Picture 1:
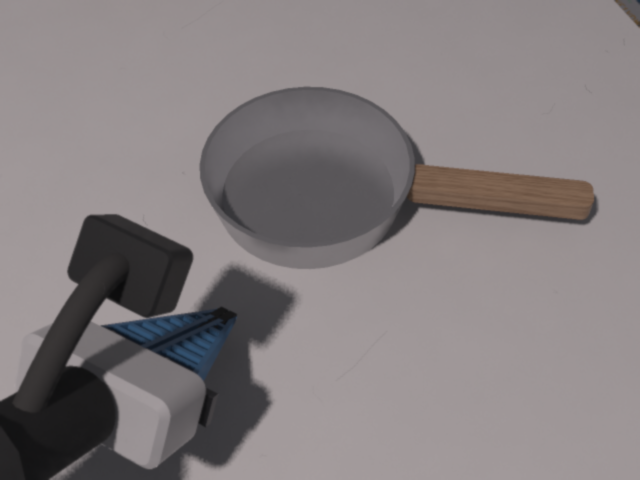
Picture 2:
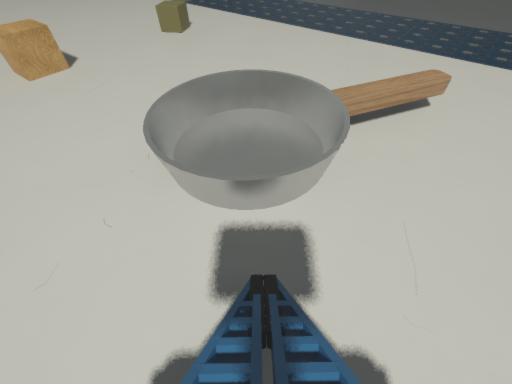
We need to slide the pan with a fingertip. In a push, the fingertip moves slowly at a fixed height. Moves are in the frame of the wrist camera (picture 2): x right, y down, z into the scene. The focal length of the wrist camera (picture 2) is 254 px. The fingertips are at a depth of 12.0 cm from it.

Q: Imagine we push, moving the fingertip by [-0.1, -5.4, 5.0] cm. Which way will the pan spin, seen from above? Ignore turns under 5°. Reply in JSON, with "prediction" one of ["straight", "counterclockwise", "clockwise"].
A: {"prediction": "straight"}

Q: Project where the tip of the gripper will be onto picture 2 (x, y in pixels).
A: [260, 173]

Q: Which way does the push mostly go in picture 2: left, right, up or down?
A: up

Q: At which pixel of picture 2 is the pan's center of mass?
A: [259, 135]

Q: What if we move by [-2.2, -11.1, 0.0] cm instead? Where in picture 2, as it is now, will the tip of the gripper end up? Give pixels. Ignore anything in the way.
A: [216, 46]

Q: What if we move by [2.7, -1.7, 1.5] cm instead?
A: [313, 239]

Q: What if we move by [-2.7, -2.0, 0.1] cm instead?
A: [206, 239]
